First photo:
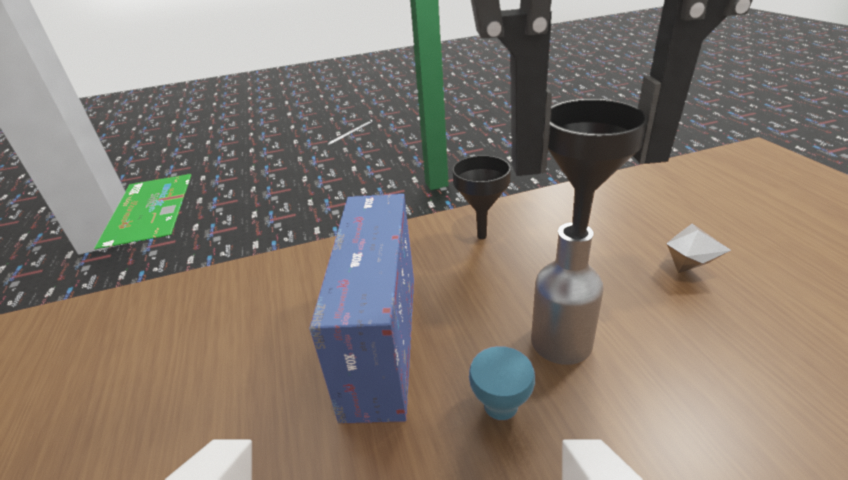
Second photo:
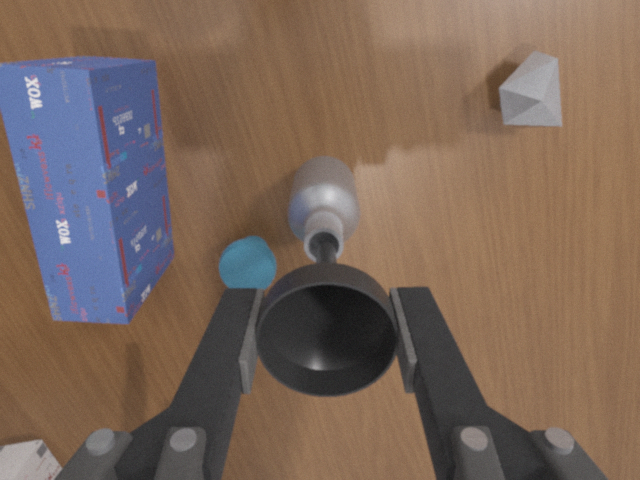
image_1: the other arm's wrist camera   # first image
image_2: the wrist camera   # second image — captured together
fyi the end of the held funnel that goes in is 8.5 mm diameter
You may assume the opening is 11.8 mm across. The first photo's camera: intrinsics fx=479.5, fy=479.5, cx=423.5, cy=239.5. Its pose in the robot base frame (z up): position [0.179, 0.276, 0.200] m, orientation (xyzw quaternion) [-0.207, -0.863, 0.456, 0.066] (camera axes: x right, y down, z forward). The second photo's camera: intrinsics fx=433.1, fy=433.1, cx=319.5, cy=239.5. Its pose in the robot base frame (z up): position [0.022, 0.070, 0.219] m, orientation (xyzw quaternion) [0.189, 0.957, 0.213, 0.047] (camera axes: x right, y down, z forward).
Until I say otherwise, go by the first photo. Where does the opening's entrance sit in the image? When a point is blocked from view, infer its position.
(575, 232)
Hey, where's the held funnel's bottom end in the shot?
(578, 232)
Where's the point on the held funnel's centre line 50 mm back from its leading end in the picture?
(592, 127)
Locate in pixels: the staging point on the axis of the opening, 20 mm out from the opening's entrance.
(580, 193)
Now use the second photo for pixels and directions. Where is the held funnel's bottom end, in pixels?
(326, 250)
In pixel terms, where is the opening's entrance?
(323, 245)
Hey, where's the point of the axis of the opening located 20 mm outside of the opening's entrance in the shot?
(323, 272)
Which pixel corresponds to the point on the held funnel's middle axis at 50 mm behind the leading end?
(327, 331)
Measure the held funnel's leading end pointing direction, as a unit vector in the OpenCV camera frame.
[0.01, -0.43, 0.90]
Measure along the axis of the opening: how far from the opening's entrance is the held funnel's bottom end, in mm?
1 mm
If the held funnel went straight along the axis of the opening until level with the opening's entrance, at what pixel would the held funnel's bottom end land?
(326, 249)
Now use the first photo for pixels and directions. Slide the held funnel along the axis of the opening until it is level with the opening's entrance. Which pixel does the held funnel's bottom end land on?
(578, 233)
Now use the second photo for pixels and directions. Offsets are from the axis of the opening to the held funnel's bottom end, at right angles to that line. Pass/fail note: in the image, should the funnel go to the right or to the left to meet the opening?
To the left
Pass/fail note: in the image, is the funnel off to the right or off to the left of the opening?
Off to the right
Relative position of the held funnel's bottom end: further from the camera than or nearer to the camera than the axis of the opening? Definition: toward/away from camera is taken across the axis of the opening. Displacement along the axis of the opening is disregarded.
Further
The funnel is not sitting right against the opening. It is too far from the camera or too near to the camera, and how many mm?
Too far from the camera, by 1 mm.
